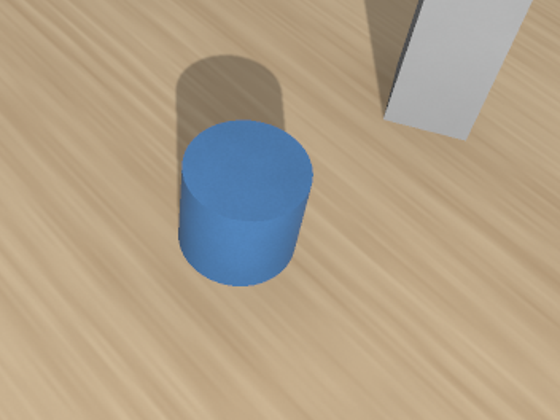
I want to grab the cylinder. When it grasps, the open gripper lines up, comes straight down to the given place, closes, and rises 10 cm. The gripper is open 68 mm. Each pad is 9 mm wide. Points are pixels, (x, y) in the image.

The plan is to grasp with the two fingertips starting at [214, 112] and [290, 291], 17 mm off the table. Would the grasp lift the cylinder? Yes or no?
Yes
